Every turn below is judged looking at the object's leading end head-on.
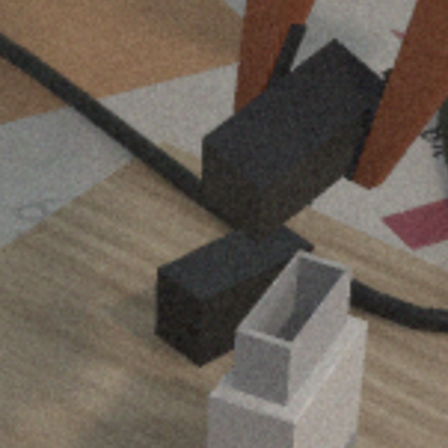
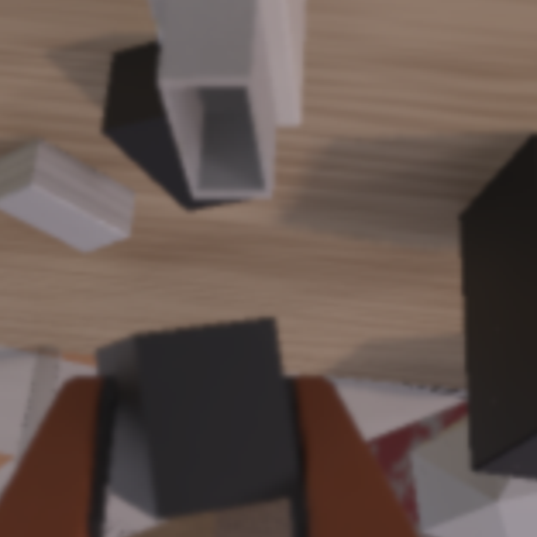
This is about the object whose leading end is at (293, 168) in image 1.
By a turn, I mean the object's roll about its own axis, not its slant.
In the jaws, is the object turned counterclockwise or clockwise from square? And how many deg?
13° counterclockwise
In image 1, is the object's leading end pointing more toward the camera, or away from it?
away
